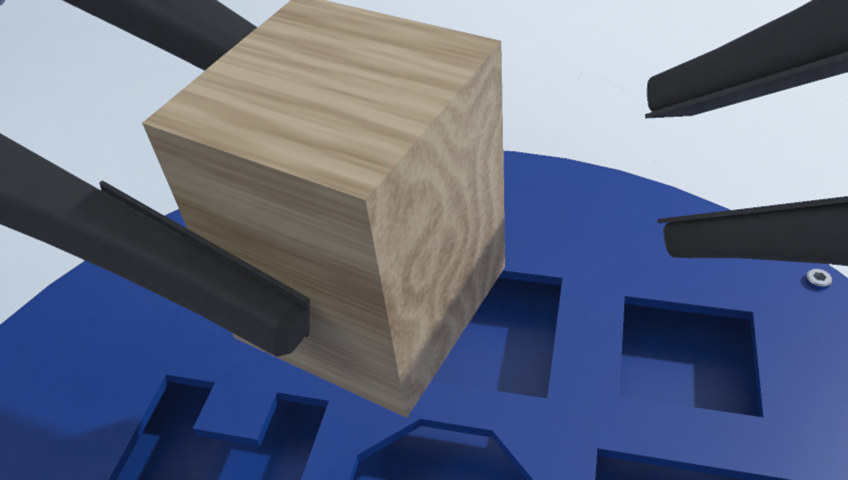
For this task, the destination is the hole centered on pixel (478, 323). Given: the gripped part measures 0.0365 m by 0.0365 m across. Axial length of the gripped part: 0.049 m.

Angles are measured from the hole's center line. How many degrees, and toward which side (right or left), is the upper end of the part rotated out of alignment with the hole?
2° to the left
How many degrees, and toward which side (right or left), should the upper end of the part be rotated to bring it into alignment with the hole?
2° to the right
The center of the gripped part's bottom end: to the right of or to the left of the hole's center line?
left
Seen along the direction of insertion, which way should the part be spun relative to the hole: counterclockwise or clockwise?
It should be spun counterclockwise.
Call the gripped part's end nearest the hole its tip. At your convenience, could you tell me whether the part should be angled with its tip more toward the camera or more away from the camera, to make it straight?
Toward
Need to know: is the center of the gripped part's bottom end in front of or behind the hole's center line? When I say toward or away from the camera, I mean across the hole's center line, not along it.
in front
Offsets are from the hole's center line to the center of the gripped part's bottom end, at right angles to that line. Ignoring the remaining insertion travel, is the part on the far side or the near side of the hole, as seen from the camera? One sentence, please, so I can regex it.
It is on the near side.
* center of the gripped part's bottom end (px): (372, 301)
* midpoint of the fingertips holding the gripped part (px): (373, 239)
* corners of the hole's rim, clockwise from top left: (419, 260), (562, 277), (547, 398), (384, 373)
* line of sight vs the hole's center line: 40 degrees
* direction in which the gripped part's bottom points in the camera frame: [0.09, 0.68, 0.72]
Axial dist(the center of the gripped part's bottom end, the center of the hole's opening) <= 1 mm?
no
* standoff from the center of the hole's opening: 43.9 mm
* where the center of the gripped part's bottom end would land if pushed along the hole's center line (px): (390, 432)
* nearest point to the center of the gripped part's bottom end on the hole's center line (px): (478, 189)
